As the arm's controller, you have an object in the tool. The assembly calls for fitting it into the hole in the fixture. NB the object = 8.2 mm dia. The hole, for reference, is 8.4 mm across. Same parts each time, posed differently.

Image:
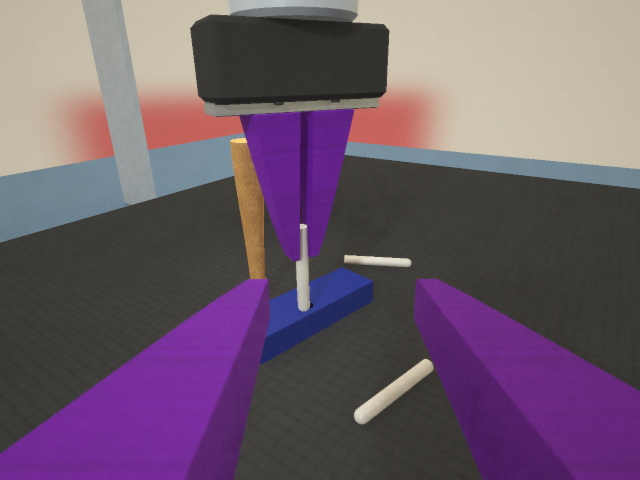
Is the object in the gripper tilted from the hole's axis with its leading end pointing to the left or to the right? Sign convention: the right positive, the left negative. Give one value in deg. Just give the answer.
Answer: 0
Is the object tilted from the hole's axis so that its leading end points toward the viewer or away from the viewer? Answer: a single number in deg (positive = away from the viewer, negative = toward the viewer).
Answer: 1
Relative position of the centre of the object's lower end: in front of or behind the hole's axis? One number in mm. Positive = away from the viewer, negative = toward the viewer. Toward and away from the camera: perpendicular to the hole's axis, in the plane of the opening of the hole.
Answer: -7.8
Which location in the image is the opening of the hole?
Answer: (307, 304)

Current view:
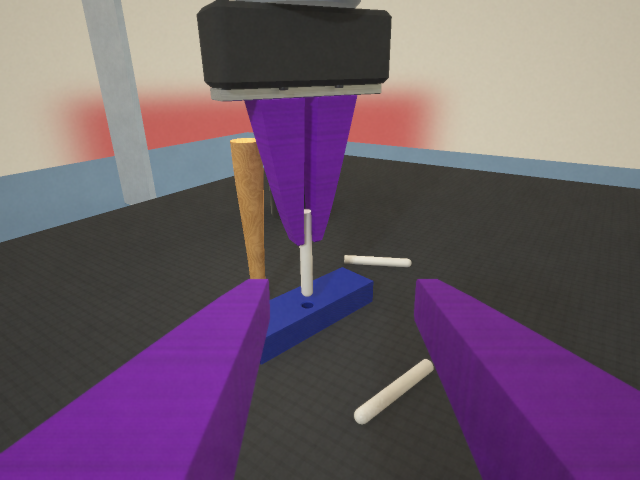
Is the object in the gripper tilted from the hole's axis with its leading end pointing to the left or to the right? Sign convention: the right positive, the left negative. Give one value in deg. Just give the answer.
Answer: 0
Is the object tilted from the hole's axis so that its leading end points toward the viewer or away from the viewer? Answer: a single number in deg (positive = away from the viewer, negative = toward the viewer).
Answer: 0
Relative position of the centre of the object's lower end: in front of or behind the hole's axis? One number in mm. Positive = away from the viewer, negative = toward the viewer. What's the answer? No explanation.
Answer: 0.0
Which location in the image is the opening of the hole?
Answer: (307, 304)

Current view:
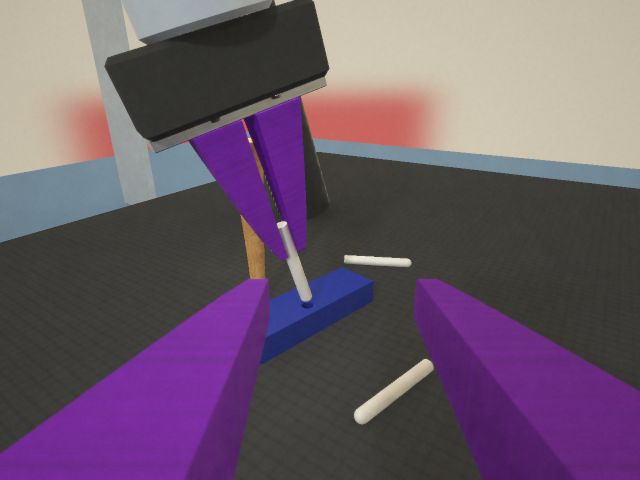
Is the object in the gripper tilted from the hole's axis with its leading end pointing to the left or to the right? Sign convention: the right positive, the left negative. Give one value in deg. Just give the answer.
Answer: 14
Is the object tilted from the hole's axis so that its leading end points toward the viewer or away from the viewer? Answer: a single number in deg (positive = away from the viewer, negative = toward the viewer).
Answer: 8
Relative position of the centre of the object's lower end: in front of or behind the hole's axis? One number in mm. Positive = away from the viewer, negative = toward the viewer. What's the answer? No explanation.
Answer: -1.5
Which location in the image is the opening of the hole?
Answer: (307, 304)

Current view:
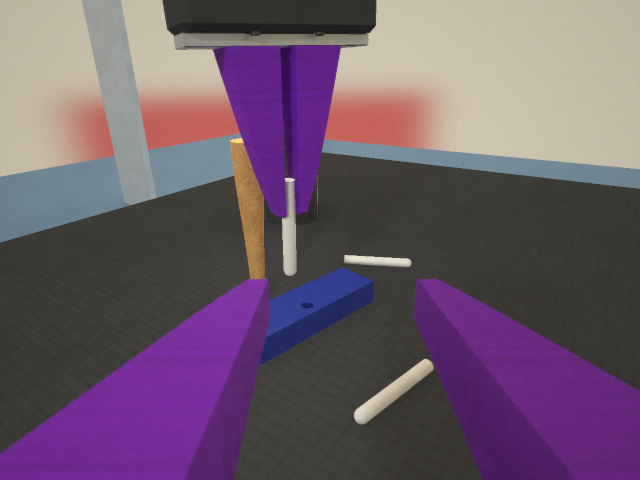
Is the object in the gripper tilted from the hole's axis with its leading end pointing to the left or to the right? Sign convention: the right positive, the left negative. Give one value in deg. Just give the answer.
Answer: -1
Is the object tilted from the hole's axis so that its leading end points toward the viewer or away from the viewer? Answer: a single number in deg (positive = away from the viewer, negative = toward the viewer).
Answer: 0
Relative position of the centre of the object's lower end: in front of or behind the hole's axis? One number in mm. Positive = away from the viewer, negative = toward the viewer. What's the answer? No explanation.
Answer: -15.2
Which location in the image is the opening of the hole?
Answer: (307, 304)

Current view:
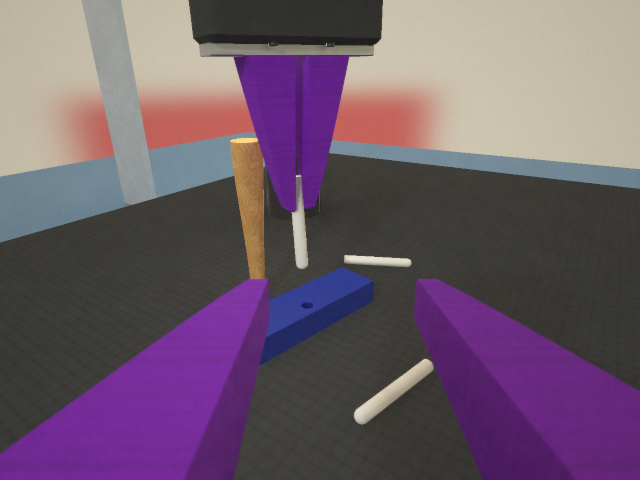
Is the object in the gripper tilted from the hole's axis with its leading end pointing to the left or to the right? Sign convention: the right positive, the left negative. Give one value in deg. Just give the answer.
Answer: 2
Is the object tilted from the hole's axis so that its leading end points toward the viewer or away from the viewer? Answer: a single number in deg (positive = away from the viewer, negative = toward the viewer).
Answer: -8
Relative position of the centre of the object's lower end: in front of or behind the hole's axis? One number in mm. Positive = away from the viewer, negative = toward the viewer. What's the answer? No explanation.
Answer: -0.5
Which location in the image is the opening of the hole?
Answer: (307, 304)

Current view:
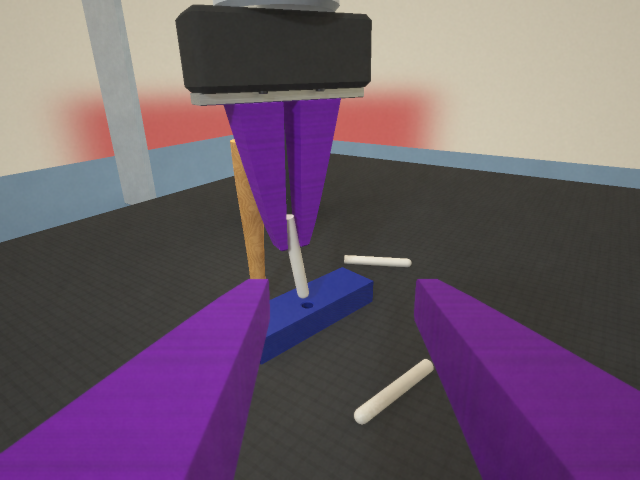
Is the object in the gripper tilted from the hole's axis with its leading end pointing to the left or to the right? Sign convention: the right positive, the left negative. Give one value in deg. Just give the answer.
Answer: 8
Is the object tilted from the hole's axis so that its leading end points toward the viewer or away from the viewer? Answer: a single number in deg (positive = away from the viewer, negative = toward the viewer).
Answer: 4
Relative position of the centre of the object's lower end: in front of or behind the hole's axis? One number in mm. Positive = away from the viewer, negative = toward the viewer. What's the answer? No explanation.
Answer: 0.7
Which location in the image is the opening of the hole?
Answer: (307, 304)

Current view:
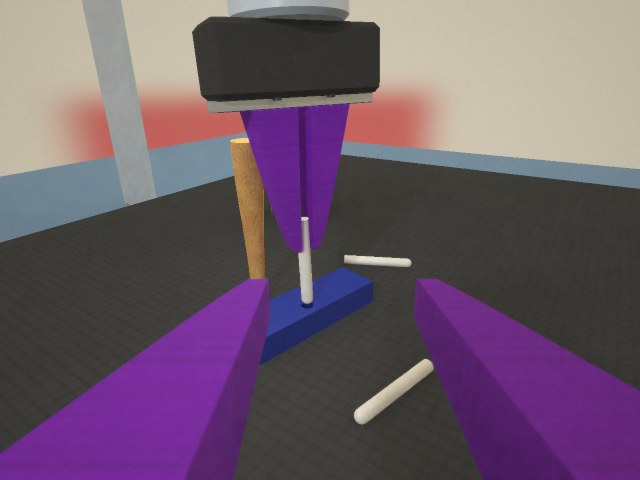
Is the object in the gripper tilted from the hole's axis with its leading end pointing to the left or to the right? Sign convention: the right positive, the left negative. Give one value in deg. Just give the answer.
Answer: 2
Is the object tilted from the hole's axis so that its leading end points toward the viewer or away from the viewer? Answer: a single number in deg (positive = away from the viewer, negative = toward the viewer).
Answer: -2
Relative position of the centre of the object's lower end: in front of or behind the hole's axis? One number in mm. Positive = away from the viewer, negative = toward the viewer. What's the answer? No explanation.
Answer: -0.1
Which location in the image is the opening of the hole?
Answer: (307, 304)

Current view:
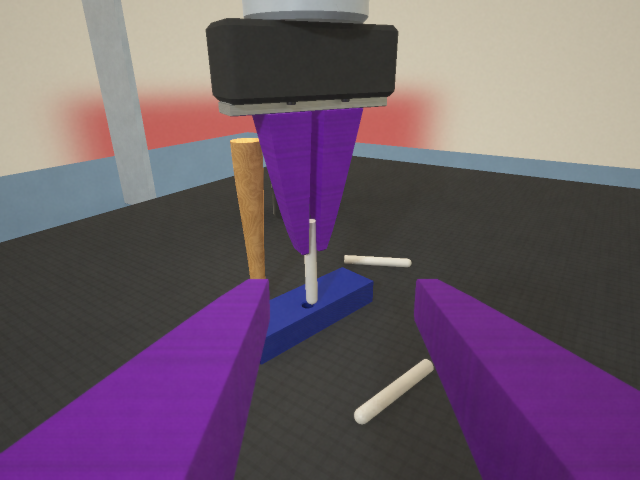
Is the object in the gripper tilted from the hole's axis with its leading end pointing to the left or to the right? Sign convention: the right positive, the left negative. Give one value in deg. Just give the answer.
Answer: 0
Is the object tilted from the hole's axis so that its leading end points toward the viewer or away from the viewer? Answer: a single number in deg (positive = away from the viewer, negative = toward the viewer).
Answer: 0
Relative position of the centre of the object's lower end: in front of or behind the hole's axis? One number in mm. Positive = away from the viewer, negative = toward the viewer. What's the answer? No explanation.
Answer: 1.1
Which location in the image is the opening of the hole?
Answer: (307, 304)
